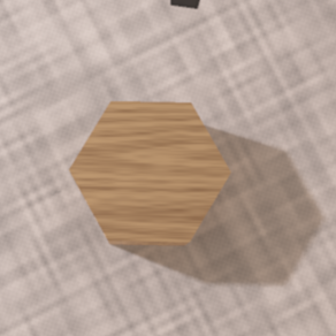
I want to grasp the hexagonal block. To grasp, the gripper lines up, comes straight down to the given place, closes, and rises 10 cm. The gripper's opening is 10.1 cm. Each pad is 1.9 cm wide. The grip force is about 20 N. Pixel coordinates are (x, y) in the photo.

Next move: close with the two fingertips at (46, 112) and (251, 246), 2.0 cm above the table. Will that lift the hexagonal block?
Yes.
